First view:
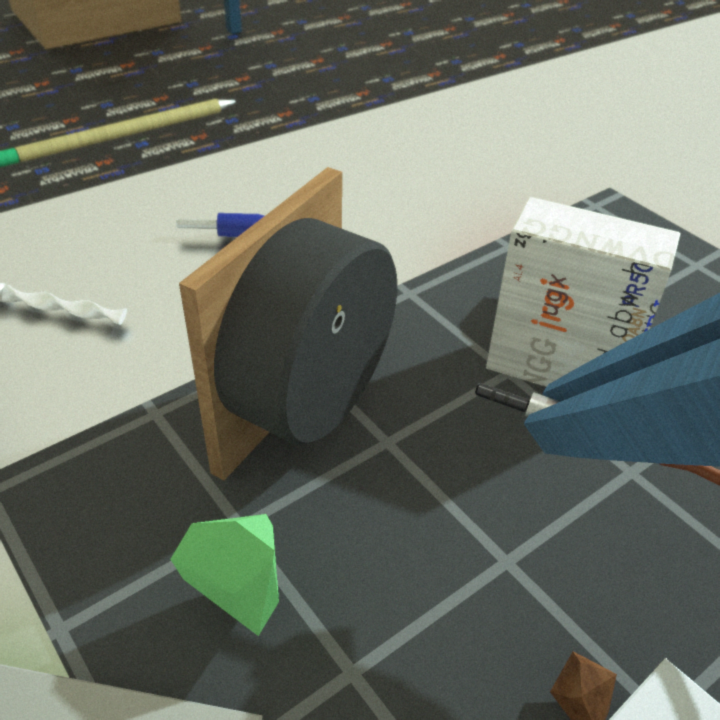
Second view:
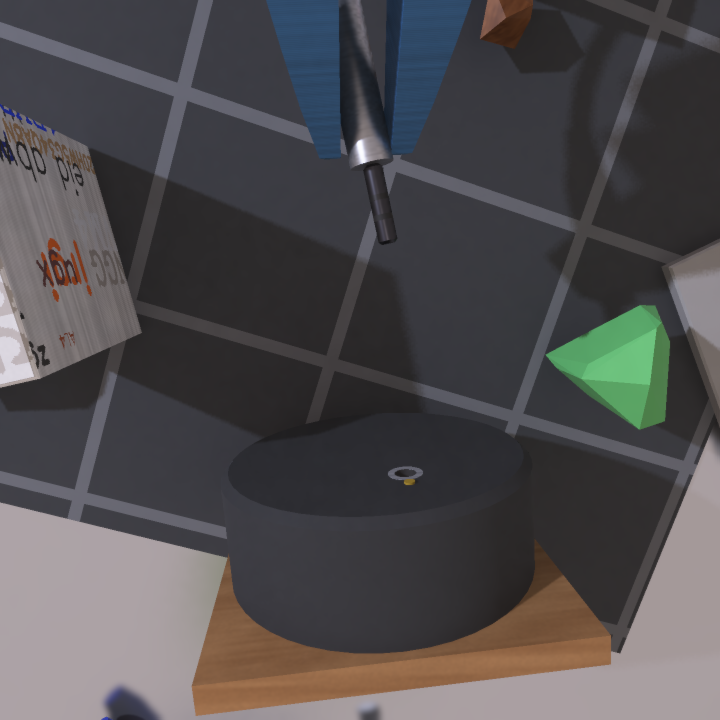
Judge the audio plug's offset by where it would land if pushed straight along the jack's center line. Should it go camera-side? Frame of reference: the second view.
Yes.
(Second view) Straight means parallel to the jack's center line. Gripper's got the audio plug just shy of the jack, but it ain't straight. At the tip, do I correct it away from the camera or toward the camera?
Away
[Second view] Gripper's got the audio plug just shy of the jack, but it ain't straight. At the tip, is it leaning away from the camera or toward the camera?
Toward
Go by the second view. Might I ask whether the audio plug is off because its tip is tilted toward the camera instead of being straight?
Yes
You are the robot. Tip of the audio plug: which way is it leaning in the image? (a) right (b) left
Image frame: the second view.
a
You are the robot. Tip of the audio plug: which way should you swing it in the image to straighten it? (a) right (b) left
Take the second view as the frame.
b
